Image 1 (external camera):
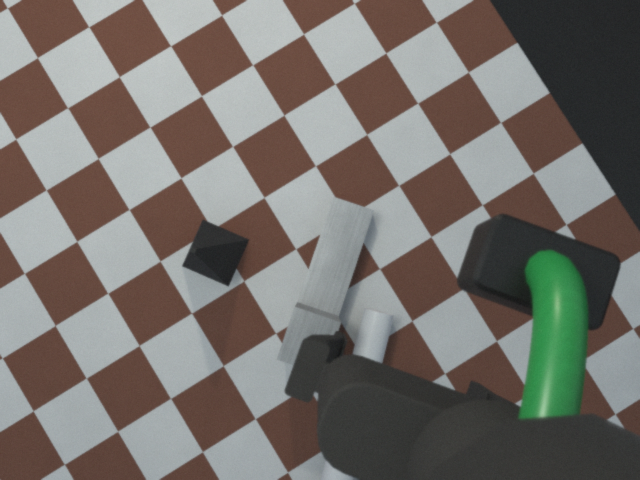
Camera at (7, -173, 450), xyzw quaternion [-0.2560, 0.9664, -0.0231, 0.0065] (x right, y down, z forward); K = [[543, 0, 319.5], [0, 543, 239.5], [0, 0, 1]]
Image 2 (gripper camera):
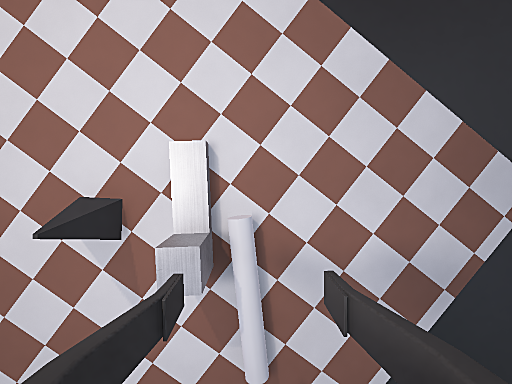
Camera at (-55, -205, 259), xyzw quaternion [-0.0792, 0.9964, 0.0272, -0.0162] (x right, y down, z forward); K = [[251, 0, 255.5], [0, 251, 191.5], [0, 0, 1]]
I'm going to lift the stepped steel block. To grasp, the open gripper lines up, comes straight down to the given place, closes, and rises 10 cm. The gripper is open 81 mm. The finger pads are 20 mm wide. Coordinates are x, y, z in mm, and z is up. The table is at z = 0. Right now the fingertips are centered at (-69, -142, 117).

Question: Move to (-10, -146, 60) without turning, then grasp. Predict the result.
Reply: It's held firmly, and lifts cleanly.

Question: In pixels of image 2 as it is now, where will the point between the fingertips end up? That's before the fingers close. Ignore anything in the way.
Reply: (181, 241)
